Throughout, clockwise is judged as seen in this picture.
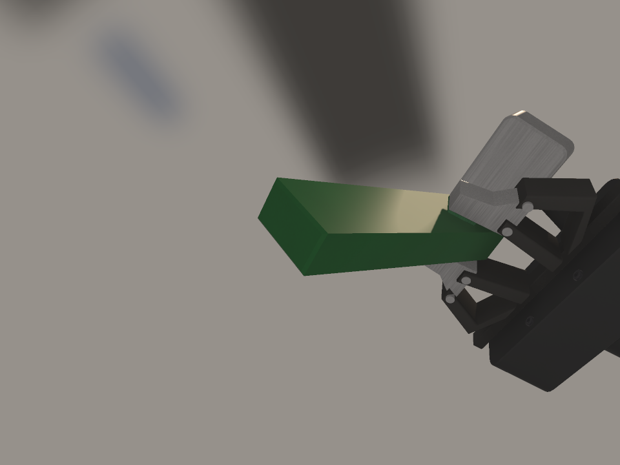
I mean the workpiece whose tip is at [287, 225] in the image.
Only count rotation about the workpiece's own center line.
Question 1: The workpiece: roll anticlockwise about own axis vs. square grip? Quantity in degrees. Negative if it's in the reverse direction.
5
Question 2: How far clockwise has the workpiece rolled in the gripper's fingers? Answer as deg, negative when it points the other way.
-5
